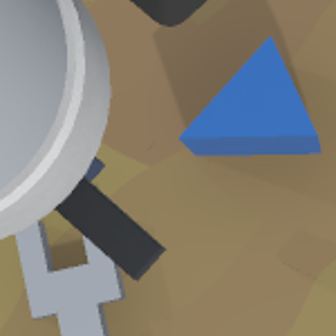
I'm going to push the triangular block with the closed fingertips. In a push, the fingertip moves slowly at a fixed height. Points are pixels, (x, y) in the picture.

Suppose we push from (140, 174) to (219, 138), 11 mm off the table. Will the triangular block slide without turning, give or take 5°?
Yes
